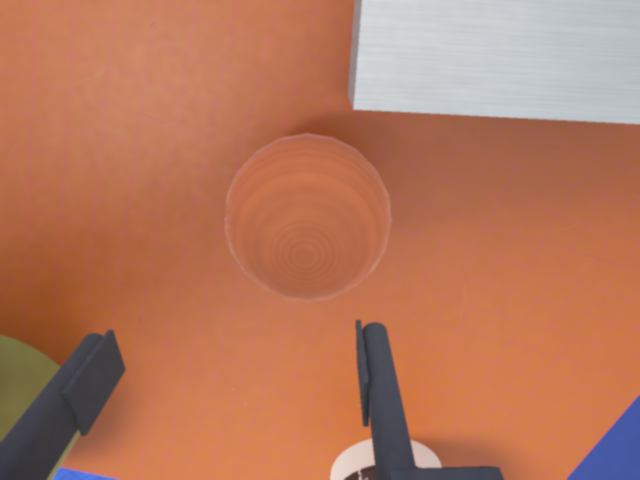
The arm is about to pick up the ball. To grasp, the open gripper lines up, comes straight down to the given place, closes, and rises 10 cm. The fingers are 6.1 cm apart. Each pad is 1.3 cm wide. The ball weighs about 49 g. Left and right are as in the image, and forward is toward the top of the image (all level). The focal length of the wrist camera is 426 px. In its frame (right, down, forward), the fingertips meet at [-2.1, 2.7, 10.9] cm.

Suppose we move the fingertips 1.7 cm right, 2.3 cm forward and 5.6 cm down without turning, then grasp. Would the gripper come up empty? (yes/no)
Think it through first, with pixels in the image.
Open fingertips: [224, 194] and [397, 186]
Their height above the table: 1.4 cm
Way in: clear.
The fingers overlap it by 4.0 cm from their tips.
Width at the pads: 5.3 cm
Once gripped, the pads press on it head-on.
Weight: about 49 g
Center of mass: [308, 218], 0.5 cm horizontally from the middle of where it's gripped
The pads can hold that.
Answer: no

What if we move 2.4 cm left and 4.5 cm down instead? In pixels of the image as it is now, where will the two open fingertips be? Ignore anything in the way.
[107, 265] and [278, 258]

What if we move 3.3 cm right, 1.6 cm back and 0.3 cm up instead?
[249, 405] and [479, 397]

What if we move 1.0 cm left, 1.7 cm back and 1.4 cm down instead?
[119, 362] and [318, 355]

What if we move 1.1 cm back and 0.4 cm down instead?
[134, 371] and [353, 363]

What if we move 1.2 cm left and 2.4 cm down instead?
[114, 299] and [310, 291]

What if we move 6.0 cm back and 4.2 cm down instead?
[194, 397] and [343, 392]

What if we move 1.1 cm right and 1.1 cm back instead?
[167, 381] and [394, 373]
